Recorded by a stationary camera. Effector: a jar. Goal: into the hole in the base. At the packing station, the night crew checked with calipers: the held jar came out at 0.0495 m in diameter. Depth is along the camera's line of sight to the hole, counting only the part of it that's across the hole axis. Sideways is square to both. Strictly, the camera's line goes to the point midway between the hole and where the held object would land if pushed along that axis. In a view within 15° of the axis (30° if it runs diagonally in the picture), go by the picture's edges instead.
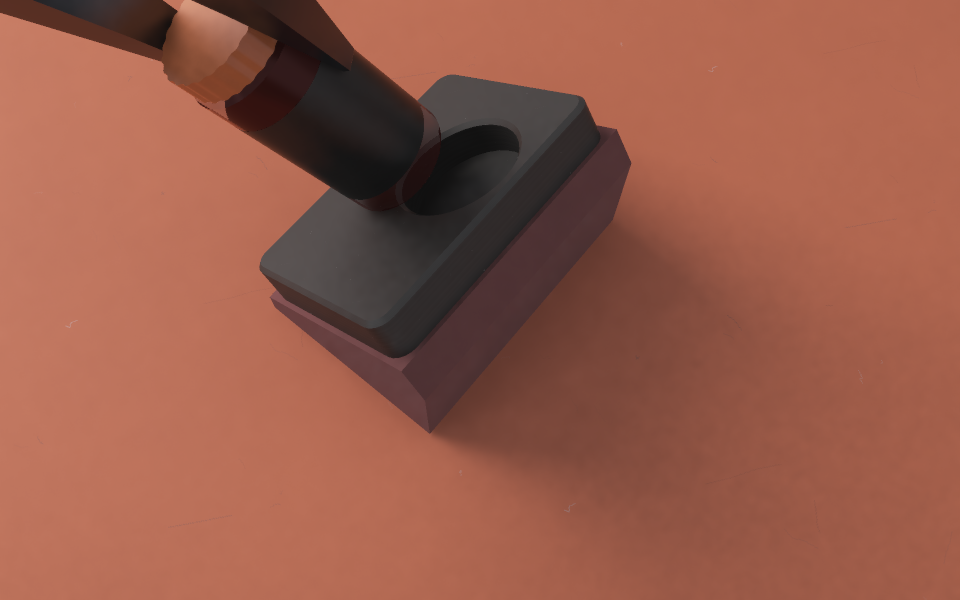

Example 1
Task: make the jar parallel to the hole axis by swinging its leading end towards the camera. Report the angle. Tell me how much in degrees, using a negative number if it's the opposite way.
+14
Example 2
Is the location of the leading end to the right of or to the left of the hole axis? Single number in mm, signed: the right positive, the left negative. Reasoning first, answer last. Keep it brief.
Leading end at [396, 159], hole at [457, 165]
Gap along the axis ≈ 9.3 mm
Pushed straight in, it lands at [406, 175]
Its miss has a component of 48.3 px to the left
Scale that way ≈ 2.36 px/mm
Offset = 48.3 / 2.36 = 20.5 mm
Answer: -20.5
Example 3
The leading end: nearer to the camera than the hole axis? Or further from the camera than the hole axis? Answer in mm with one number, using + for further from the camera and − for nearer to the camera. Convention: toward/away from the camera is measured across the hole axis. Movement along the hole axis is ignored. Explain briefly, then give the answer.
Leading end at [396, 159], hole at [457, 165]
Gap along the axis ≈ 9.3 mm
Pushed straight in, it lands at [406, 175]
Its miss has a component of 18.3 px further from the camera
Scale that way ≈ 1.25 px/mm
Offset = 18.3 / 1.25 = 14.6 mm
Answer: +14.6
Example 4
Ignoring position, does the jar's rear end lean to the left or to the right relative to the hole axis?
Left
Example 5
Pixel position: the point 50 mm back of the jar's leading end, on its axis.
[315, 101]
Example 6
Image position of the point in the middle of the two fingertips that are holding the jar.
[298, 69]
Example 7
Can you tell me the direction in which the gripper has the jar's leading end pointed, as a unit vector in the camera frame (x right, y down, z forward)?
[0.55, 0.33, 0.77]
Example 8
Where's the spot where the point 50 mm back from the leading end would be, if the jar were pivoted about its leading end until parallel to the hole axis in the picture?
[334, 64]
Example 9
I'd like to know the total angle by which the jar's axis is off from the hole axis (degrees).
21 degrees
